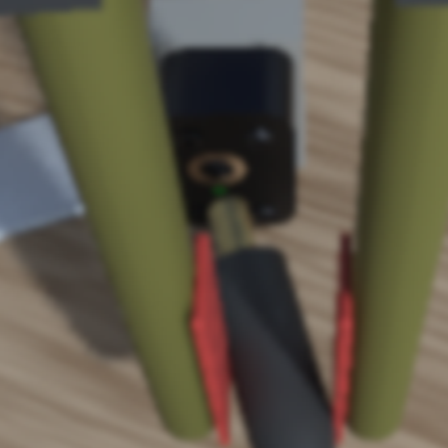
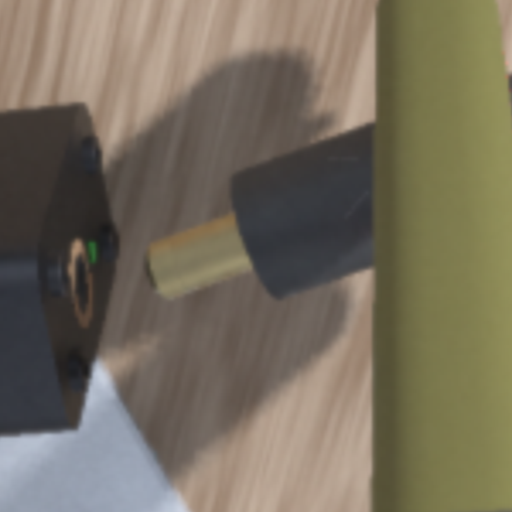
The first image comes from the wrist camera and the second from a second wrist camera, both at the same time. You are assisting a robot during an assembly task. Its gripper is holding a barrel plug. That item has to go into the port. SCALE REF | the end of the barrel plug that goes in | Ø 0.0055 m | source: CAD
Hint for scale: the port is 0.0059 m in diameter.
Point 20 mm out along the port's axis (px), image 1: [211, 285]
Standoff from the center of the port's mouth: 7.7 mm
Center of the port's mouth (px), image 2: [80, 283]
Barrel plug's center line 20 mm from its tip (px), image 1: [260, 321]
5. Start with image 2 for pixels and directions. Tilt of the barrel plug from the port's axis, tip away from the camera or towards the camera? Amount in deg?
8° away
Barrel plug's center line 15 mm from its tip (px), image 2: [297, 221]
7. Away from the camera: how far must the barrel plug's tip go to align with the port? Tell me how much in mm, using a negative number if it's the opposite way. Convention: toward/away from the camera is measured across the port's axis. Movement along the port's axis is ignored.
2.9
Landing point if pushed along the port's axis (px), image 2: [73, 281]
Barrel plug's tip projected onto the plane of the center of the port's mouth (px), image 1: [227, 160]
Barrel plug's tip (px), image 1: [225, 204]
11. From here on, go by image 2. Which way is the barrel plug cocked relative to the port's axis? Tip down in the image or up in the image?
Down
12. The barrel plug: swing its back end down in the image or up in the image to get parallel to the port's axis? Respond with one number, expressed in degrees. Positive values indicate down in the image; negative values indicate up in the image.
14
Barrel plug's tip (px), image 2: [153, 273]
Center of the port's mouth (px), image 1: [216, 169]
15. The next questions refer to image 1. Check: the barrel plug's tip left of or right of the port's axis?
Right
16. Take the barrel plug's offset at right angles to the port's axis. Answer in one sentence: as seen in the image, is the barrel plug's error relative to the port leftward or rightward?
Its error is rightward.
